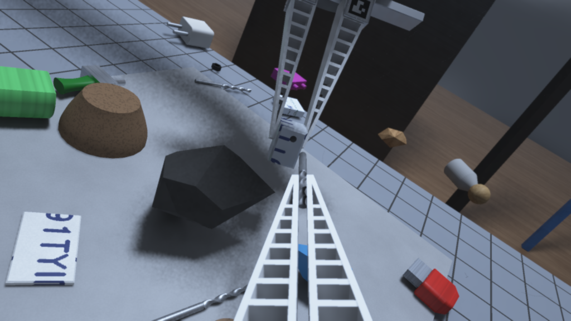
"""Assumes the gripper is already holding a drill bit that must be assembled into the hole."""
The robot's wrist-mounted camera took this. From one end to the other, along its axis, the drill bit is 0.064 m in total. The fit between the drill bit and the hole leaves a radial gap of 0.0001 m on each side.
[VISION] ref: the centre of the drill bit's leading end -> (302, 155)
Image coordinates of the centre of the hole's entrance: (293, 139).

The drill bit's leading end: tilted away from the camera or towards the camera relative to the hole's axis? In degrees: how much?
away, 4 deg

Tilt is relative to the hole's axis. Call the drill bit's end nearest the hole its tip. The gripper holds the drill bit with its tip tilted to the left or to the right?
The tip is tilted to the right.

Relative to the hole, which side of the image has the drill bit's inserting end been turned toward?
Right
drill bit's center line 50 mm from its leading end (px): (302, 191)
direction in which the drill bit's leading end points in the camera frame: [0.04, -0.32, 0.95]
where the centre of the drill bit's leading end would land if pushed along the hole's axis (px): (299, 137)
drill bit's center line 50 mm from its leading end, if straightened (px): (311, 197)
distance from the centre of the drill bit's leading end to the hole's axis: 3.6 mm
